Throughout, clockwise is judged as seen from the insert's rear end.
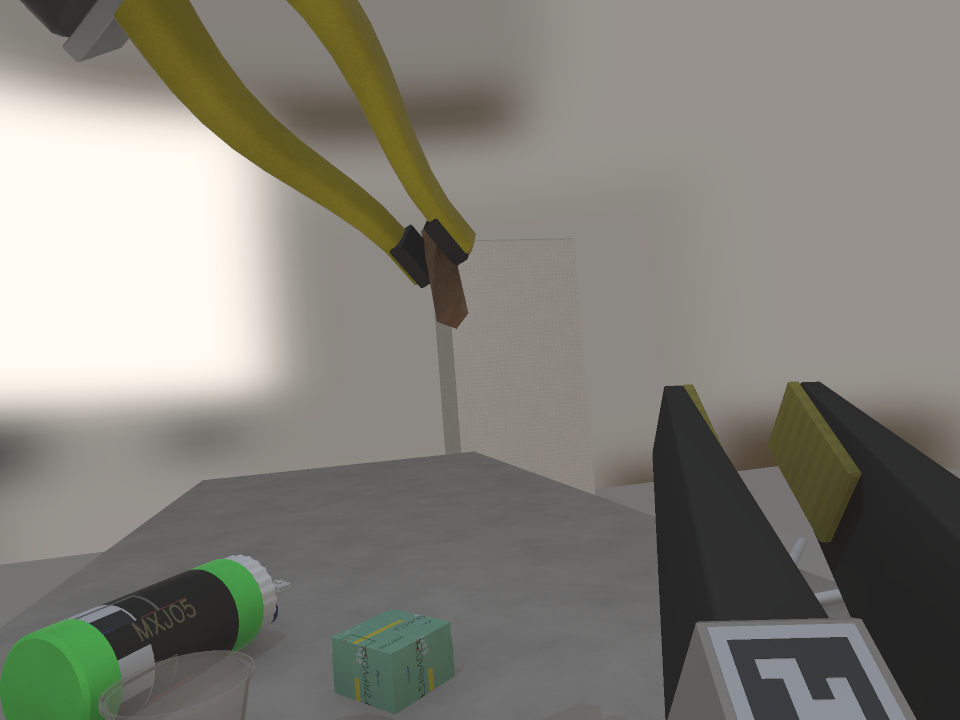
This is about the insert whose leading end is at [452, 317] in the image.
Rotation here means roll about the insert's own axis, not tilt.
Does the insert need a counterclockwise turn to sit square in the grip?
Yes

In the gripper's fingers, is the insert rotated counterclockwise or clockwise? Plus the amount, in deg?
Clockwise, 19°
